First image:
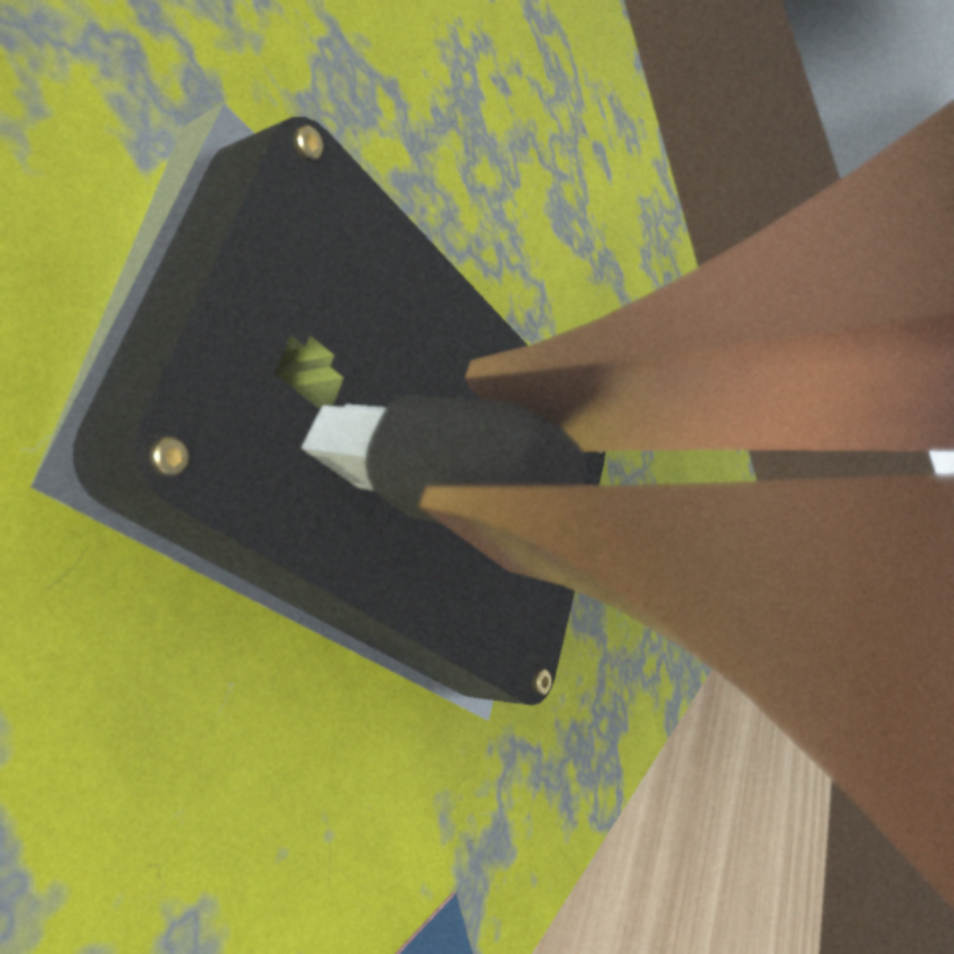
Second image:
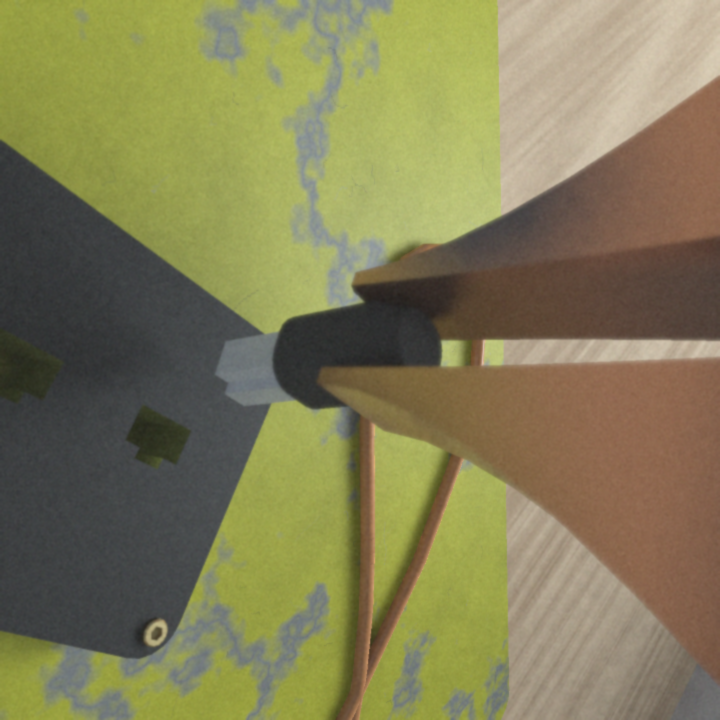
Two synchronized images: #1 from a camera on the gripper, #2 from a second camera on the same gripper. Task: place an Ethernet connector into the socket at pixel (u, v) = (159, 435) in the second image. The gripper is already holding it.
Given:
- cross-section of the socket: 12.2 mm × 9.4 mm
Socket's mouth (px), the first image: x=310, y=376
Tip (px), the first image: x=339, y=447
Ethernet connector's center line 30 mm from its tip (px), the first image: x=498, y=468
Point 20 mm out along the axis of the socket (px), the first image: x=403, y=359
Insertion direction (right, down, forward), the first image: [-0.78, 0.05, 0.62]
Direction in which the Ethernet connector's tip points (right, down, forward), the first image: [-0.72, -0.10, 0.68]
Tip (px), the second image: x=242, y=372
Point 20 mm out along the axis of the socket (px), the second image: x=225, y=448
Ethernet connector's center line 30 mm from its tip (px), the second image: x=376, y=353
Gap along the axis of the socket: 14.3 mm
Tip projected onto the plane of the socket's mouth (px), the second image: x=195, y=368
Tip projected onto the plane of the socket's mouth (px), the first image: x=273, y=453

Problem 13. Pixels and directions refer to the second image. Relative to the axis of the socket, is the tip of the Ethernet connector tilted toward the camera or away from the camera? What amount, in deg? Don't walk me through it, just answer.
Toward, 3.6 deg

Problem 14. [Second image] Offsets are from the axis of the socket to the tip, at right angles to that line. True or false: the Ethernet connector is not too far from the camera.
False

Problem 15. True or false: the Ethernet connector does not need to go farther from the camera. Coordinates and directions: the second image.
True

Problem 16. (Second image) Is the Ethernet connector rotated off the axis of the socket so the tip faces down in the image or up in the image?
Down

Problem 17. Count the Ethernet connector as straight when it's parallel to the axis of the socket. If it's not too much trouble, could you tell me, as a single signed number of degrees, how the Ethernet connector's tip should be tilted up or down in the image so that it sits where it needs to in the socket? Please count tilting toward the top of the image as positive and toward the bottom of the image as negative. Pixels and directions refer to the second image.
+9.4°

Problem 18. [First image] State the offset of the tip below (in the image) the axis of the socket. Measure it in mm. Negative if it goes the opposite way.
11.0
